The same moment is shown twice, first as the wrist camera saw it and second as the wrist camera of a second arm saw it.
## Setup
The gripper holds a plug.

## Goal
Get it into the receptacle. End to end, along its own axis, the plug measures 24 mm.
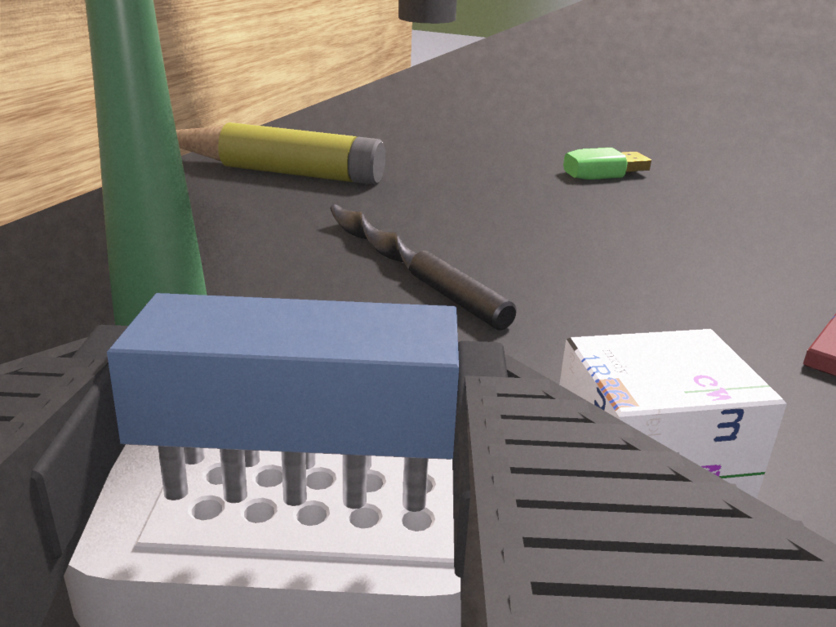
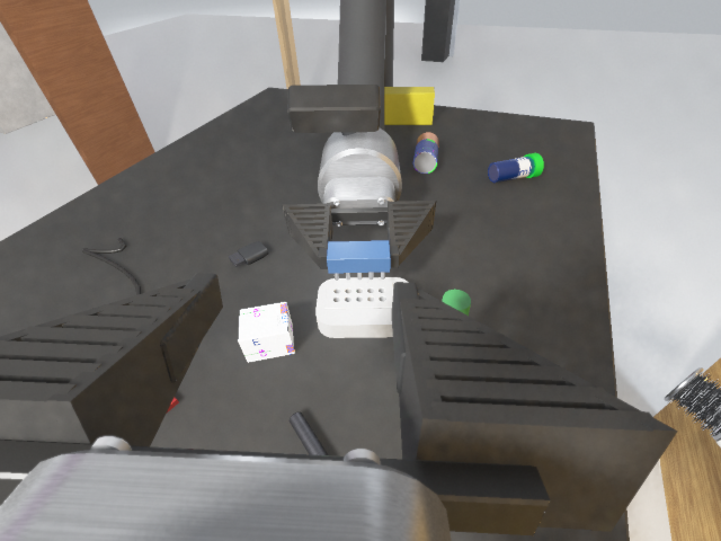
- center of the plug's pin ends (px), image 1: (299, 480)
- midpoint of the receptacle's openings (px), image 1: (315, 495)
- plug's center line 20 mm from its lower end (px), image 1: (295, 352)
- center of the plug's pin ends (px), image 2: (359, 274)
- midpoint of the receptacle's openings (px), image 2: (359, 294)
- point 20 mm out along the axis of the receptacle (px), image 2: (358, 274)
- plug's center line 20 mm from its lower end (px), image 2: (358, 253)
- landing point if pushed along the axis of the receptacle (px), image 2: (360, 284)
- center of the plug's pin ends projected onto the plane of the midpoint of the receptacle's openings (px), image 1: (302, 539)

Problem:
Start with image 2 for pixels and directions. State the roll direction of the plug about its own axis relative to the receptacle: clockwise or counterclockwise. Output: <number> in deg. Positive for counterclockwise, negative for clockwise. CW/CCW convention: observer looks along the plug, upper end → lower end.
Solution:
0

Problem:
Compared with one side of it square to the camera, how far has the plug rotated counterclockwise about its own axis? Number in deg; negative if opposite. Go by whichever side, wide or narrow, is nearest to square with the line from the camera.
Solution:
-3

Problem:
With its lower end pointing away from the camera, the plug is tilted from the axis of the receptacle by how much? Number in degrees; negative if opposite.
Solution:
3

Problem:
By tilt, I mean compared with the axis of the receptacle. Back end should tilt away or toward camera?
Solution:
away

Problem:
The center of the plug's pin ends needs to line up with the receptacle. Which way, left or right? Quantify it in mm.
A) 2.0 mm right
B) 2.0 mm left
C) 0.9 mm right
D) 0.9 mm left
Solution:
D

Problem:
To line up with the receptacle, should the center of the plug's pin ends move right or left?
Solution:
left

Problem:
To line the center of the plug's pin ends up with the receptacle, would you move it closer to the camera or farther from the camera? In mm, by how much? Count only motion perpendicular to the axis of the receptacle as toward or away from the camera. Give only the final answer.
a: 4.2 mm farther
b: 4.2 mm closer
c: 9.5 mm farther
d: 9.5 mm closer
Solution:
d

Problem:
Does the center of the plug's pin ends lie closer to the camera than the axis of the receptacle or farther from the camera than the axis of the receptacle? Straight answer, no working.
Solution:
farther

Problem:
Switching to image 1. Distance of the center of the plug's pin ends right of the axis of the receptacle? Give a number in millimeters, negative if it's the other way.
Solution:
-2.2

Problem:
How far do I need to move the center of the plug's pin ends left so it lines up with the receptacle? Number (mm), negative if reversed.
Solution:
-2.2
